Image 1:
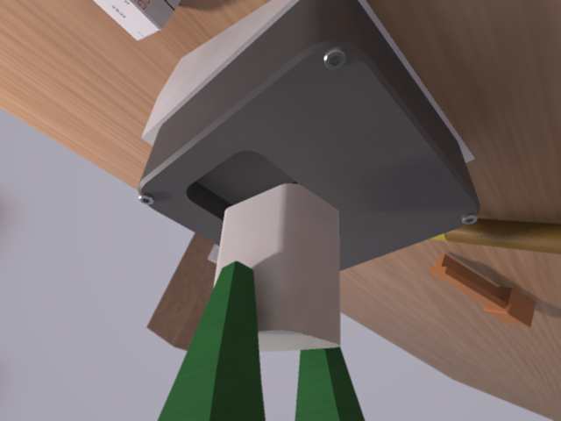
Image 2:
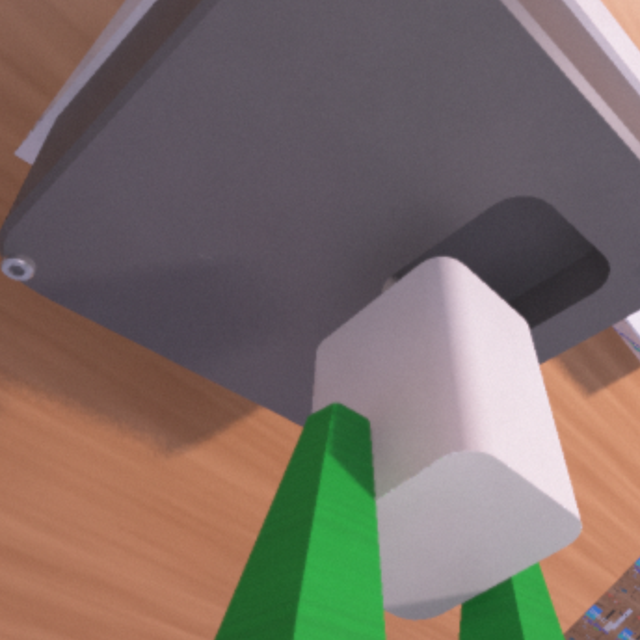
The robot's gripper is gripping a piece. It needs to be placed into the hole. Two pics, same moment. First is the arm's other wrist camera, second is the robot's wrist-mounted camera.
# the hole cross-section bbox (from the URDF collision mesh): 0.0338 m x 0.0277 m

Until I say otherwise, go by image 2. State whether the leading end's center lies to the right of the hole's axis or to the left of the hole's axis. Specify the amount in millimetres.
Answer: 13 mm left

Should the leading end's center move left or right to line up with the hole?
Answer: Right

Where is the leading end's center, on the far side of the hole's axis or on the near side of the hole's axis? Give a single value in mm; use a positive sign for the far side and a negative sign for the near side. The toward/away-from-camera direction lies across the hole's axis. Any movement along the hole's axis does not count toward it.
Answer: 2

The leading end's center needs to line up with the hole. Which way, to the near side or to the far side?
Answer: Near side

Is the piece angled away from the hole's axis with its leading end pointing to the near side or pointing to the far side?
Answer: Far side

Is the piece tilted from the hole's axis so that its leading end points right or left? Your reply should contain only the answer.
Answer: Left

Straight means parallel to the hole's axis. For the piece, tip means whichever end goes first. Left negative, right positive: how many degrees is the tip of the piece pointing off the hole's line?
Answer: -2°

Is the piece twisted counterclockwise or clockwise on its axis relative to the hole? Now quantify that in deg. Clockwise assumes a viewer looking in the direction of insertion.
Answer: 1° clockwise
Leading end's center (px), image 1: (281, 213)
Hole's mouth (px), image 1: (243, 193)
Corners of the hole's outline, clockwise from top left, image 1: (178, 193), (248, 143), (310, 193), (239, 230)
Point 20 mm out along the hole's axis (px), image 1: (236, 245)
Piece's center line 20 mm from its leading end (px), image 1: (276, 276)
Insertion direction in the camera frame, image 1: [0.05, -0.79, 0.61]
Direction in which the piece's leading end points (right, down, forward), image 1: [0.06, -0.88, 0.47]
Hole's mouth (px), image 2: (495, 284)
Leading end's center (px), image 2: (422, 344)
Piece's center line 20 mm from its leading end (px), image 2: (431, 436)
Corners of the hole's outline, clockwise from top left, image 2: (366, 293), (526, 181), (624, 275), (470, 364)
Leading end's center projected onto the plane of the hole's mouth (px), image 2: (419, 299)
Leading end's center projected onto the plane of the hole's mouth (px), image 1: (282, 188)

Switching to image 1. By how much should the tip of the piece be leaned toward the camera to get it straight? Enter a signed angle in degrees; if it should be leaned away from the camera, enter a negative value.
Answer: -10°

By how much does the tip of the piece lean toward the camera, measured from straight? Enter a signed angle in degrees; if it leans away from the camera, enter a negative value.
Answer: 10°

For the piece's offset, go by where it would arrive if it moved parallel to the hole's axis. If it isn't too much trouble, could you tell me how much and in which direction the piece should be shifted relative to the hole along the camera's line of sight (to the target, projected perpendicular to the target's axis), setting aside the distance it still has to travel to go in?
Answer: 4 mm away from the camera

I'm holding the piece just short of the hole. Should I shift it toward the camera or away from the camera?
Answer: I should shift it away from the camera.
